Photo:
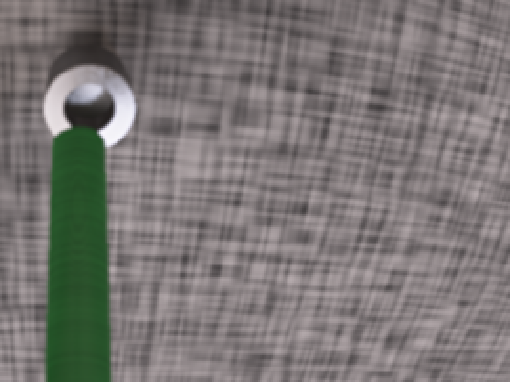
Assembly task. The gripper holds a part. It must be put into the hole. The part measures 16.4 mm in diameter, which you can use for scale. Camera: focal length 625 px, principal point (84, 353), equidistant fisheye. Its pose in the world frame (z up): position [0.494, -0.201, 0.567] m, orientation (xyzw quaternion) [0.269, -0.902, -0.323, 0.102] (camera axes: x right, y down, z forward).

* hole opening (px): (89, 109)
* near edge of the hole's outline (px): (88, 84)
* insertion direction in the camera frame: [-0.01, -0.64, 0.77]
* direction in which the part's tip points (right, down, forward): [0.00, -0.92, 0.40]
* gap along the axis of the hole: 22 mm
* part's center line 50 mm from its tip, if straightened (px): (79, 218)
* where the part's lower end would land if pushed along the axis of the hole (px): (78, 122)
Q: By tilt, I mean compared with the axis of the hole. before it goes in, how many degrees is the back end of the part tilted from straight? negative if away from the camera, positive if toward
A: -27°
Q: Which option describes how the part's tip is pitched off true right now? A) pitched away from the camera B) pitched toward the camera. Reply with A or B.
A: B
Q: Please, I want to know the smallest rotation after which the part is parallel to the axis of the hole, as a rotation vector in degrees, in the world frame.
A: [23, 14, 0]
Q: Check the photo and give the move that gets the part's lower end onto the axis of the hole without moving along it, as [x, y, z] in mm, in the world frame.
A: [-0.3, -6.0, 0.0]
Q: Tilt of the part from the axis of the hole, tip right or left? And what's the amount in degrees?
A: right, 1°
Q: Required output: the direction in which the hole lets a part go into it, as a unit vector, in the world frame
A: [0.00, 0.00, -1.00]
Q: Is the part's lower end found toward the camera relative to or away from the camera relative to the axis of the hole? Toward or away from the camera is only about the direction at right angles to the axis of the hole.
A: away
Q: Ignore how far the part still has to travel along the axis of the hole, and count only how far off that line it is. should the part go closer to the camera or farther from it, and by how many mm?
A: closer to the camera, 5 mm
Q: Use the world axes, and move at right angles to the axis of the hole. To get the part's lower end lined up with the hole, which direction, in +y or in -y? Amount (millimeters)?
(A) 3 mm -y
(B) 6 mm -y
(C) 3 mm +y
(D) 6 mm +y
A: B
